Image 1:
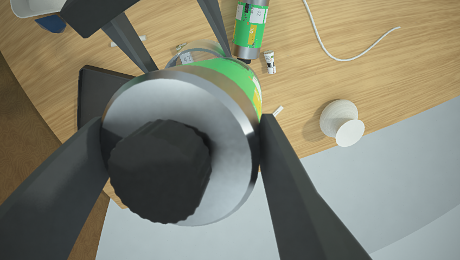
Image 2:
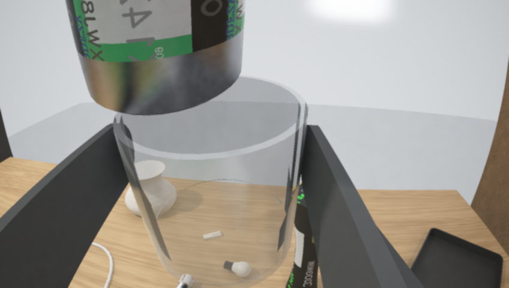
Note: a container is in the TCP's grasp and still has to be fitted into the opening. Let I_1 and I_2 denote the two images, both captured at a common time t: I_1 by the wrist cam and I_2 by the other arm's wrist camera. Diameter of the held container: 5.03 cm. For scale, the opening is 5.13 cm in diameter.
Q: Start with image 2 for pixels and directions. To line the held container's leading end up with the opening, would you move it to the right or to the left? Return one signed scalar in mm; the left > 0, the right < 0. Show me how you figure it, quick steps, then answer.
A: Leading end at [164, 71], opening at [209, 103]
Gap along the axis ≈ 6.6 mm
Pushed straight in, it lands at [166, 90]
Its miss has a component of 40.9 px to the left
Scale that way ≈ 3.23 px/mm
Offset = 40.9 / 3.23 = 12.7 mm
So: -12.7

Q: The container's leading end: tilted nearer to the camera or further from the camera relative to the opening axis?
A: Further

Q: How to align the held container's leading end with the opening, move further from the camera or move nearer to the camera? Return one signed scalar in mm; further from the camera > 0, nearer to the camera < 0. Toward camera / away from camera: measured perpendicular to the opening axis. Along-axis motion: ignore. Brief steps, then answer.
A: Image 2: leading end at [164, 71], opening at [209, 103]
Image 1: leading end at [225, 92], opening at [198, 85]
Let g be the gap along the axis, d the offset away from image 2's camera, and s the offset to the right in image 2
s ≈ -12.7 mm
In image 2 it looks 11.8 mm out along the axis: 0.92 g + 0.39 d + 0.03 s = 11.8
In image 1 it looks 20.0 mm across the axis (right is positive): 0.87 d - 0.49 s = 20.0
Solving: g = 6.5 mm, d = 15.8 mm
So: -15.8
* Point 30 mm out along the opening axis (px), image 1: [193, 100]
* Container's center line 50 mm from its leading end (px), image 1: [211, 109]
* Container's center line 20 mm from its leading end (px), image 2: [158, 12]
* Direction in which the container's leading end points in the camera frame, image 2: [-0.07, 0.72, 0.69]
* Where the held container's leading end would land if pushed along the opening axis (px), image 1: [225, 89]
